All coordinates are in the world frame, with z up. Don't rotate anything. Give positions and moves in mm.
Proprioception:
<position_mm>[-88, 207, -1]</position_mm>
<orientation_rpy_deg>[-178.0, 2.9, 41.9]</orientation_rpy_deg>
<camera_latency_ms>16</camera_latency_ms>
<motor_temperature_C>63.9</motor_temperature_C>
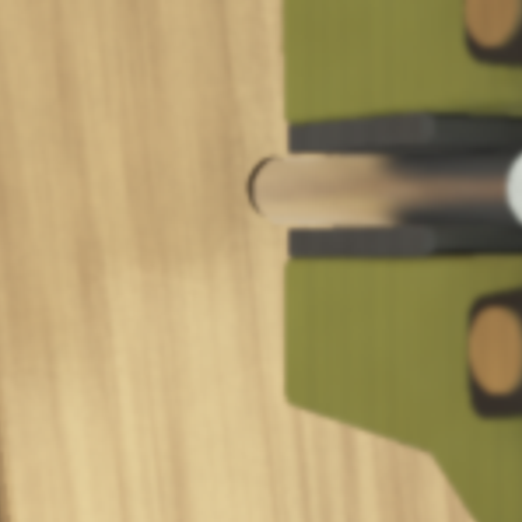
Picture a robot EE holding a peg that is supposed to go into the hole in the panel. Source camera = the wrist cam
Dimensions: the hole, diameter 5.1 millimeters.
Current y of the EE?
207

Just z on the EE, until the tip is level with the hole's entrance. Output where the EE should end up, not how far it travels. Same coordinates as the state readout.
[-88, 207, -17]
